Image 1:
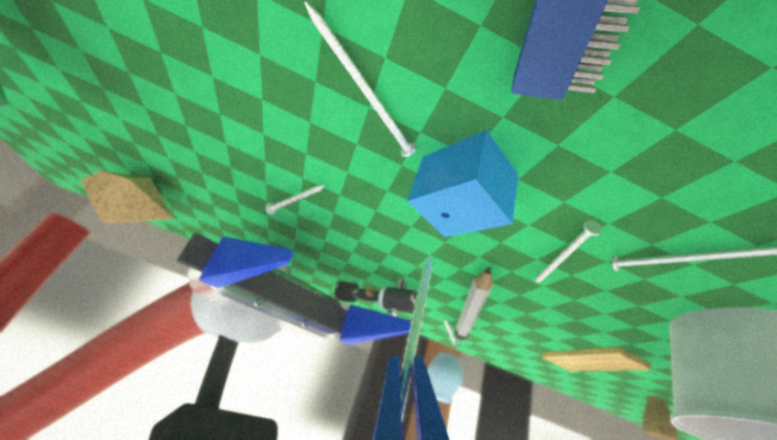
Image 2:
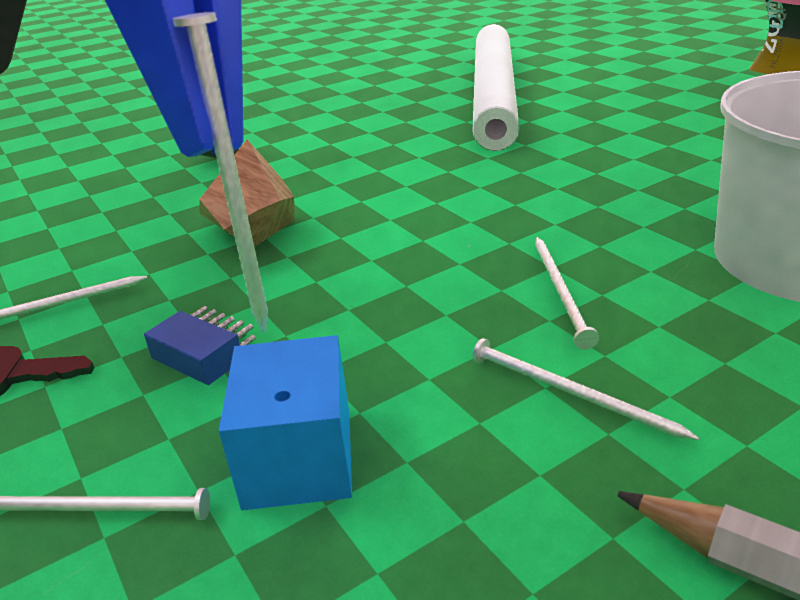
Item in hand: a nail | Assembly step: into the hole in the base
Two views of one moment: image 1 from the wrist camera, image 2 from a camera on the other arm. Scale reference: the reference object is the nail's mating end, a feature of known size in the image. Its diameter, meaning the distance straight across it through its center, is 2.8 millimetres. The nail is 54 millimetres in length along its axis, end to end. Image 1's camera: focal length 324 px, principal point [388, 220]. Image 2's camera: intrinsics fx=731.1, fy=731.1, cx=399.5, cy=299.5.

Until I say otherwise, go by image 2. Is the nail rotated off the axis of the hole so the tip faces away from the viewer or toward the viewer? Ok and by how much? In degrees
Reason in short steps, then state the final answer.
Tip at [264, 332]
50 mm back along its center line: [199, 41]
If it were straight, that would be at [203, 46]
The difference has a component of 7.5 px away from the viewer
At about 1.55 px/mm, that's 7.5 / 1.55 = 4.8 mm
Its back end leans asin(4.8 / 50) = 6° that way, so its tip points toward the viewer
=> Toward, 6°
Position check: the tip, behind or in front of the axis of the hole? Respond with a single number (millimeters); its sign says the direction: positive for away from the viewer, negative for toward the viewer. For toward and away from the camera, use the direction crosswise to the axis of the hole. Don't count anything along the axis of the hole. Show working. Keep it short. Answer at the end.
Image 2: tip at [264, 332], hole at [282, 396]
Image 1: tip at [430, 256], hole at [445, 215]
Let g be the gap along the axis, d the offset away from image 2's camera, and s the offset to the right in image 2
s ≈ -0.7 mm
In image 2 it looks 11.8 mm out along the axis: 0.78 g + 0.63 d = 11.8
In image 1 it looks 13.6 mm out along the axis: 0.82 g - 0.46 d + 0.34 s = 13.6
Solving: g = 16.2 mm, d = -1.3 mm
=> -1.3
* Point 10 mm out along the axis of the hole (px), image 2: [273, 354]
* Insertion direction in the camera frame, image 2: [0.07, 0.84, 0.54]
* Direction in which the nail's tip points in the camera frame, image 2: [0.11, 0.88, 0.46]
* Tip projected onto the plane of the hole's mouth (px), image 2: [279, 401]
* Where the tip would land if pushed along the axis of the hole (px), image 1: [441, 215]
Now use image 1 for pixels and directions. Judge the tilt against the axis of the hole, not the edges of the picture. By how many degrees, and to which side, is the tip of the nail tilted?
3° to the left
